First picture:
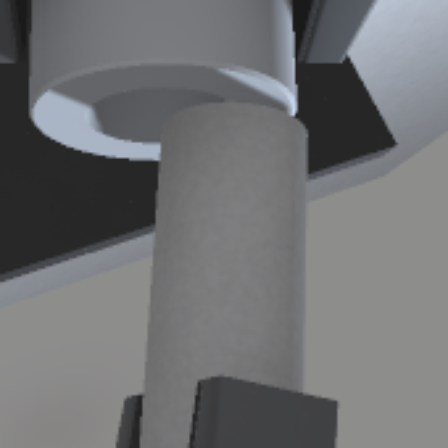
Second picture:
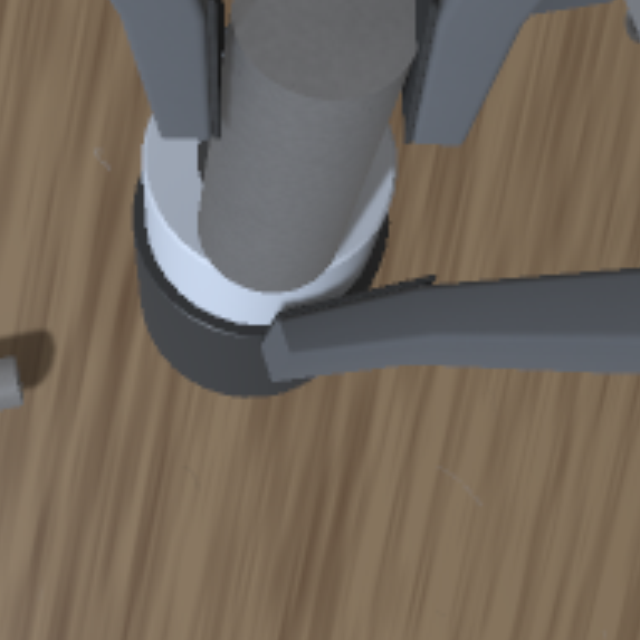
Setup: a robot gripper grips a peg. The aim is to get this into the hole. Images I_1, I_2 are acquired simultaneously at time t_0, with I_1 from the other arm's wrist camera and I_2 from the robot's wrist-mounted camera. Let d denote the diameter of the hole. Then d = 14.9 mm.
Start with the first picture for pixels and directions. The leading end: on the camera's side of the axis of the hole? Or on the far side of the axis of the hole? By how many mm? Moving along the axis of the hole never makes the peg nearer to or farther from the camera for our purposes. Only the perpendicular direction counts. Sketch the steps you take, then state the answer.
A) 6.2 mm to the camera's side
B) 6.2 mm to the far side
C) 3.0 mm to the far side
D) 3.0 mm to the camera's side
The first picture: leading end at [234, 135], hole at [161, 117]
The second picture: leading end at [269, 226], hole at [270, 158]
Let g be the gap along the axis, d the offset away from the first picture's camera, and s the offset to the right in the first picture
s ≈ 7.1 mm
In the first picture it looks 1.9 mm out along the axis: 0.93 g + 0.37 d - 0.01 s = 1.9
In the second picture it looks 0.9 mm across the axis (right is positive): -0.87 d + 0.49 s = 0.9
Solving: g = 0.9 mm, d = 3.0 mm
Final answer: C
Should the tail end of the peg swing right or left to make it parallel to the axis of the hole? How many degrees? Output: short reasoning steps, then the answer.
Leading end at [234, 135]
20 mm back along its center line: [225, 330]
If it were straight, that would be at [240, 335]
The difference has a component of 14.8 px left
At about 10.81 px/mm, that's 14.8 / 10.81 = 1.4 mm
Its tail end leans asin(1.4 / 20) = 4° that way, so its leading end points right
Final answer: Right, 4 degrees
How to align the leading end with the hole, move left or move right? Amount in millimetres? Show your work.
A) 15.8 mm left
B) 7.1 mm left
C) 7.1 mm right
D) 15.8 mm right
Leading end at [234, 135], hole at [161, 117]
Gap along the axis ≈ 0.9 mm
Pushed straight in, it lands at [233, 126]
Its miss has a component of 71.8 px right
Scale that way ≈ 10.18 px/mm
Offset = 71.8 / 10.18 = 7.1 mm
Final answer: B
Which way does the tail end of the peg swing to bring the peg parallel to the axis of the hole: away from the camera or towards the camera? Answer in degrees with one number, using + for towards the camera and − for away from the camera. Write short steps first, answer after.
If it were straight, the peg would be seen about 70° from end-on
It's seen about 64° from end-on
Its tail end leans 70 - 64 = 6° towards the camera, so its leading end points away from the camera
Final answer: -6
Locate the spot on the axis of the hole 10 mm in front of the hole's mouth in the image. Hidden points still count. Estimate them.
[162, 215]
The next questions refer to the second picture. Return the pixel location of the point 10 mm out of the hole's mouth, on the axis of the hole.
[276, 118]
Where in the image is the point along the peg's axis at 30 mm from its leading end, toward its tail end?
[312, 68]
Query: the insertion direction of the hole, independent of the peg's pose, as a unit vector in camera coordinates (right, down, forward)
[-0.05, 0.29, 0.96]
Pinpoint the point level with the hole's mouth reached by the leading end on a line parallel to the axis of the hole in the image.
[268, 229]
